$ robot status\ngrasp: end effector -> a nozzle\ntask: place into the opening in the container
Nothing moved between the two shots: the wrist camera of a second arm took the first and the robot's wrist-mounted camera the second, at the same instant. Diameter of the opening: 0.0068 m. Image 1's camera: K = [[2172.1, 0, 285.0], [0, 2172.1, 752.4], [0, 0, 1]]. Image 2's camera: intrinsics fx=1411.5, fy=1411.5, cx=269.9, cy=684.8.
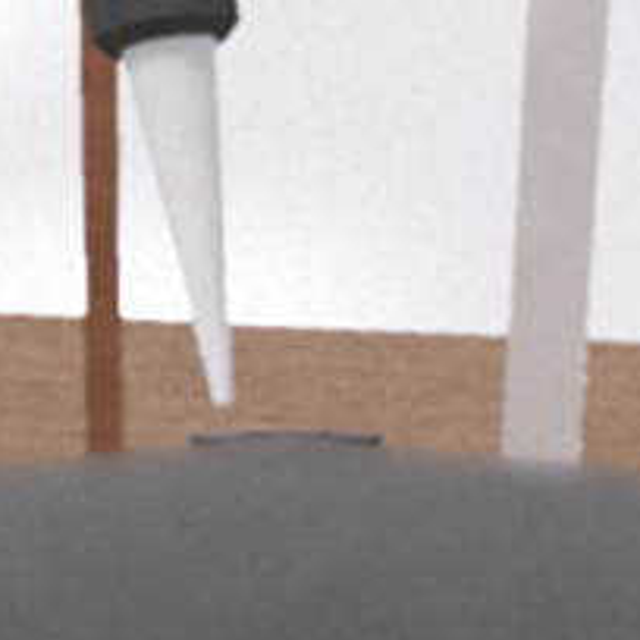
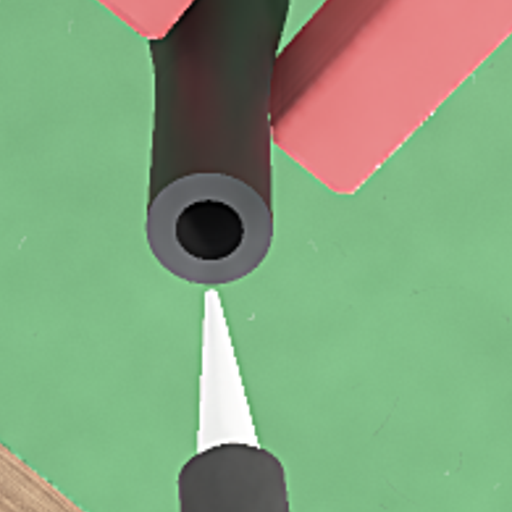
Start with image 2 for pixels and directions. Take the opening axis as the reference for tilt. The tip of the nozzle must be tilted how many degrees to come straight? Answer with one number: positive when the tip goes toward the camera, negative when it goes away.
-7.7°
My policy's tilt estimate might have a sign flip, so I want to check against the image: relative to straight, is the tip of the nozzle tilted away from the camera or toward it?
The tip is tilted toward the camera.
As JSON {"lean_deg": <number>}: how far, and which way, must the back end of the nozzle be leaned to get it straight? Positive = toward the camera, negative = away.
{"lean_deg": 7.7}
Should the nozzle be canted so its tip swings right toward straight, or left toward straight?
Right
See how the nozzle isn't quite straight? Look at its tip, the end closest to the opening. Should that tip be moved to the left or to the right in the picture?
Right
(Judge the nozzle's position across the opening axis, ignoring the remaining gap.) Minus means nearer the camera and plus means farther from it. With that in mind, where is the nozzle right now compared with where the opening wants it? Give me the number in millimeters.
+6.2 mm
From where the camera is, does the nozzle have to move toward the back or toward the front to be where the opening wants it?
front
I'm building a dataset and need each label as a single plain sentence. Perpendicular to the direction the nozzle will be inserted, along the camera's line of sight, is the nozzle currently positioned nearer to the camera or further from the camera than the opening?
It is positioned further from the camera.
